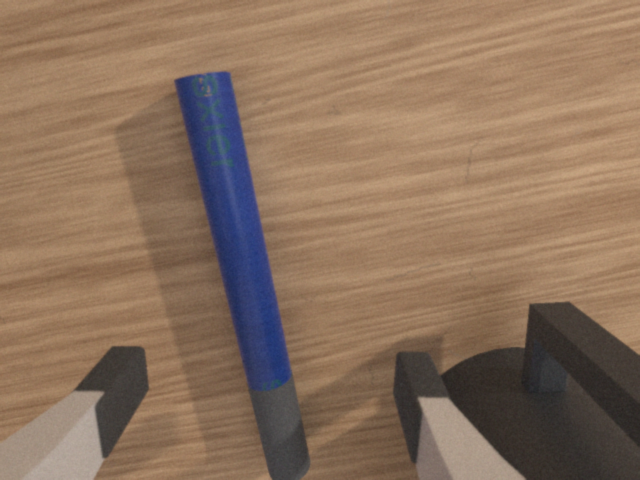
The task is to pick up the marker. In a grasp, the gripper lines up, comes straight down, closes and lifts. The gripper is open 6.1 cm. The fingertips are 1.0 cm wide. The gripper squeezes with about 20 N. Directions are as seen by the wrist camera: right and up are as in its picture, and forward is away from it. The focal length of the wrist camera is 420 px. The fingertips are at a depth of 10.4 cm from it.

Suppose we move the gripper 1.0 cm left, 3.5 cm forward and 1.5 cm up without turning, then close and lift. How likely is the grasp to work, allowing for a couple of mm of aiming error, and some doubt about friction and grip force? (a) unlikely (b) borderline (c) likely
b
